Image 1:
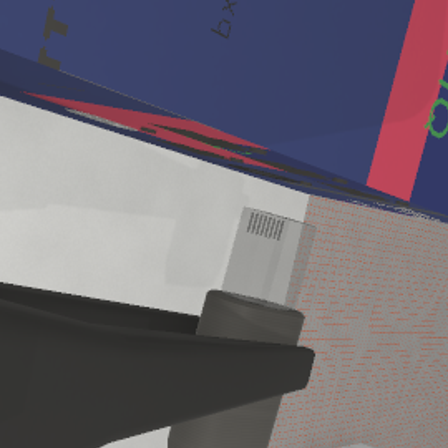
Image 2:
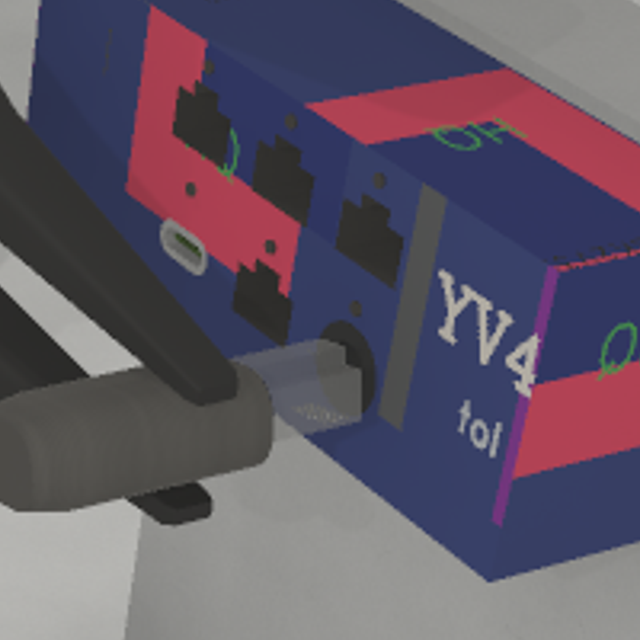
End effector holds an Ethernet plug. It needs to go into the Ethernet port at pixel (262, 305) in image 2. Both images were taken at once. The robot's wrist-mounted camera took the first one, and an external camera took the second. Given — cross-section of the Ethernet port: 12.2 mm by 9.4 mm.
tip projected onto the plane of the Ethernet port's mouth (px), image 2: x=373, y=375

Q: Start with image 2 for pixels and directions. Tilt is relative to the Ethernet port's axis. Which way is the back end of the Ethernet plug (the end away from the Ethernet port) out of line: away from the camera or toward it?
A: Away from the camera
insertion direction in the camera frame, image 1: [0.24, -0.96, -0.15]
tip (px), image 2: x=334, y=384
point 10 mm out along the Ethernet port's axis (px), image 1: x=177, y=216
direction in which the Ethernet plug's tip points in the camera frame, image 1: [0.26, -0.95, -0.15]

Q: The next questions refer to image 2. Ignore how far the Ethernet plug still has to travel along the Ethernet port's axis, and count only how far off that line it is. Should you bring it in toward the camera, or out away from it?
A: Out away from it

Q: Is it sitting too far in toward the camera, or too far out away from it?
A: Too far in toward the camera
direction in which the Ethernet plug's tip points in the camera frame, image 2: [0.89, -0.22, 0.40]

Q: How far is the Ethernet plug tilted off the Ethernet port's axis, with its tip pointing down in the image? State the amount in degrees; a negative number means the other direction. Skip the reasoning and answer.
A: 0
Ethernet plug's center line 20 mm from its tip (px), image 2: x=200, y=415
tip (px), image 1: x=281, y=216
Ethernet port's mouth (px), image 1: x=192, y=149
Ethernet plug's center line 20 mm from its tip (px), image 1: x=249, y=329

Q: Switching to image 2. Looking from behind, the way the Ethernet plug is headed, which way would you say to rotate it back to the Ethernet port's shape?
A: Clockwise.

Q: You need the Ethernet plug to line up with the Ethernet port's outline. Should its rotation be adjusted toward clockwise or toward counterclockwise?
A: It should be adjusted toward clockwise.
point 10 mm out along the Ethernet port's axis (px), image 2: x=199, y=319
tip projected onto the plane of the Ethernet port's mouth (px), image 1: x=289, y=181

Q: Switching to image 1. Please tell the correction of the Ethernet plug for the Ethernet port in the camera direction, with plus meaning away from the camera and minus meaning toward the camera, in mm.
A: -17 mm

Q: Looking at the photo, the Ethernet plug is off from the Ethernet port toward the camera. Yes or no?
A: No
